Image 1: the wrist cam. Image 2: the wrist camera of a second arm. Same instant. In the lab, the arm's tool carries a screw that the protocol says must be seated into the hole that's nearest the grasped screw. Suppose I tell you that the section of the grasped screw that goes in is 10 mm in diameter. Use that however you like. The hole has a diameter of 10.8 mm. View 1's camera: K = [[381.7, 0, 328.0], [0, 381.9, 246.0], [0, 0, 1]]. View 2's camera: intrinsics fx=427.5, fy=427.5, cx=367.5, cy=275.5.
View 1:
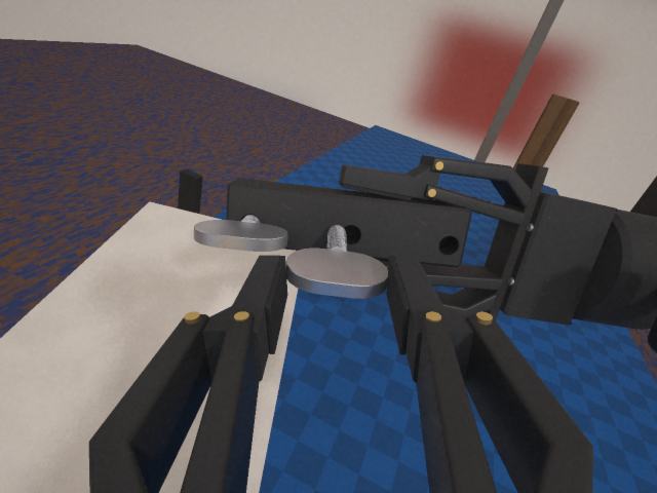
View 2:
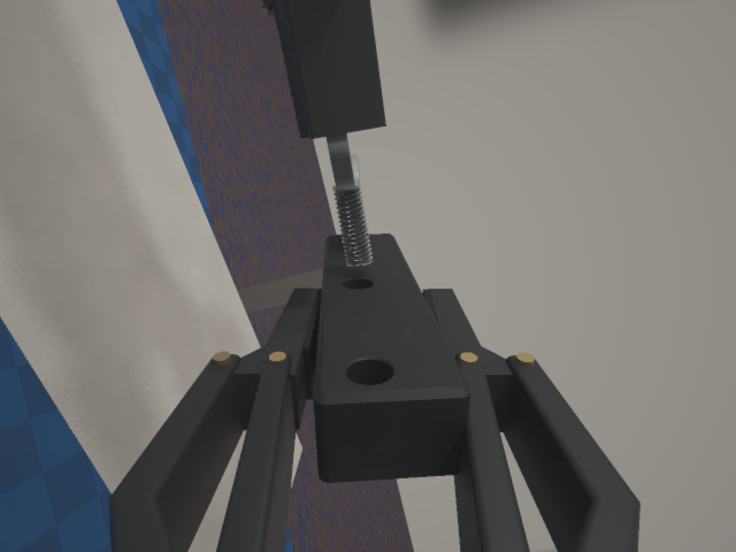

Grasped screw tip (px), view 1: (336, 233)
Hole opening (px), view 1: (350, 235)
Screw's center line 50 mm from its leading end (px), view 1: (337, 278)
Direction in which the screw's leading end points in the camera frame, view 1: [0.02, -0.41, 0.91]
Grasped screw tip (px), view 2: (360, 263)
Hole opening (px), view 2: (357, 283)
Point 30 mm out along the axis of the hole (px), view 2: (356, 197)
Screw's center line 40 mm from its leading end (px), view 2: (339, 150)
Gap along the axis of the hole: 5 mm
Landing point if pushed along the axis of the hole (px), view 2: (360, 275)
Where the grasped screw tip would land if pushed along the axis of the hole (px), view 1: (336, 231)
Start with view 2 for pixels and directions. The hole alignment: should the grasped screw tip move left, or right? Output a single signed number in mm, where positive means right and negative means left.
-1
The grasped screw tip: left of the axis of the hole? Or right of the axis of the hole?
Right
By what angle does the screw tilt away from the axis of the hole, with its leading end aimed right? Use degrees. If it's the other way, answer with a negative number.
9
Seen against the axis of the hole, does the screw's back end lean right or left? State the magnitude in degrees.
Left, 9°
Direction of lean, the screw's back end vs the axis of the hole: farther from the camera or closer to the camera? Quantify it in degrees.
0°
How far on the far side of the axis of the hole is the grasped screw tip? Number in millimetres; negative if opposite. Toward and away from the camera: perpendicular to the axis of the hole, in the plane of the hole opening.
8
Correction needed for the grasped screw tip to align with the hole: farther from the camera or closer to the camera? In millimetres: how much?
Closer, 8 mm
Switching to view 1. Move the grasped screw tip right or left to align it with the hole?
Right
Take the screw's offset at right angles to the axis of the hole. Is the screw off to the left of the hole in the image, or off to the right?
It's off to the left.
